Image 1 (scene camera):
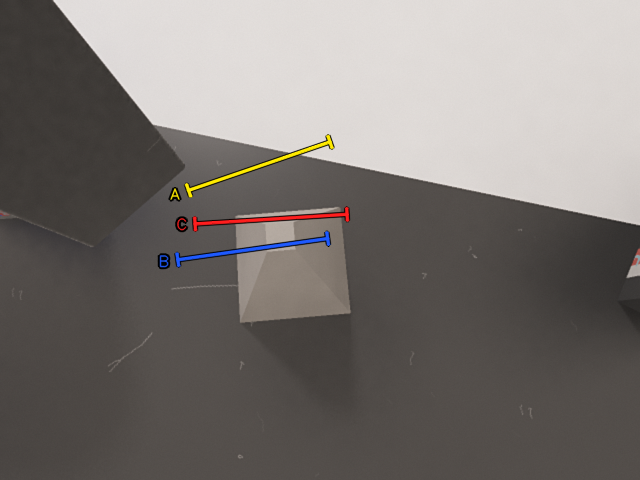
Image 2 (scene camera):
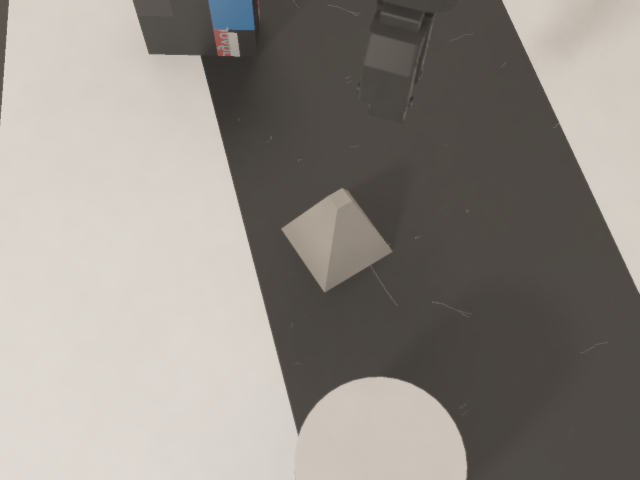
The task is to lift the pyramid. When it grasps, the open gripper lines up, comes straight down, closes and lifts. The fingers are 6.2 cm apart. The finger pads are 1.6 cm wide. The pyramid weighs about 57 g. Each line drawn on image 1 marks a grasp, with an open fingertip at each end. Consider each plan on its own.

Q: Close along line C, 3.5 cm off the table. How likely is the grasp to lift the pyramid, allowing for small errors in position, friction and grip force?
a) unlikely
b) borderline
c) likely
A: c

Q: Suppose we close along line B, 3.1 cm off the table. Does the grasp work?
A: Yes
